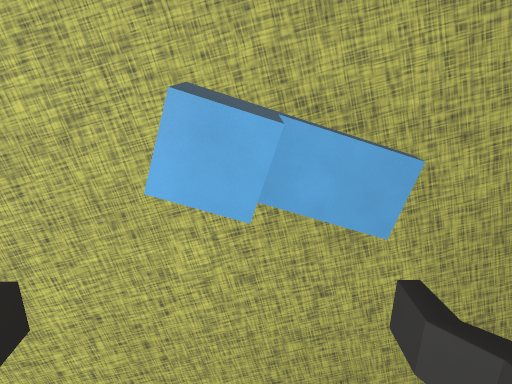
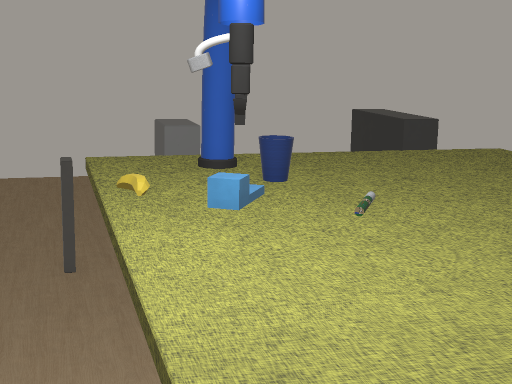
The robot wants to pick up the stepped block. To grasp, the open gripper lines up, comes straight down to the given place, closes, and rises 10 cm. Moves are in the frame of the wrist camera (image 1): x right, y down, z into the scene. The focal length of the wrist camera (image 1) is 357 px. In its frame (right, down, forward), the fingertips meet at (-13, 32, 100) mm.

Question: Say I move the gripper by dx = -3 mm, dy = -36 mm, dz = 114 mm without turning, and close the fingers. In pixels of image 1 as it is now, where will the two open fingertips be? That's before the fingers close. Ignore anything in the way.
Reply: (143, 185) and (315, 185)

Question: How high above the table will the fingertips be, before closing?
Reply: 24 mm

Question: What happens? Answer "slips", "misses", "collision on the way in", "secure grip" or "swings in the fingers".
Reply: secure grip
